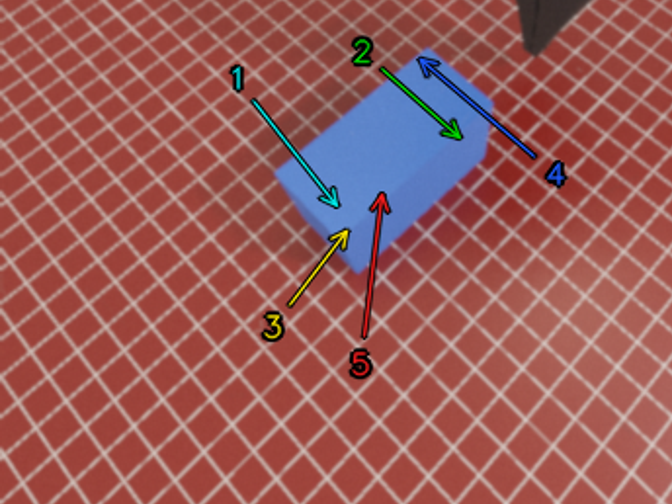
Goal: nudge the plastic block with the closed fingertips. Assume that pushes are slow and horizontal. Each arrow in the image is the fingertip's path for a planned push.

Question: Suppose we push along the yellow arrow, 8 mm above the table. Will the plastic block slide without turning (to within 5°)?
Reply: Yes
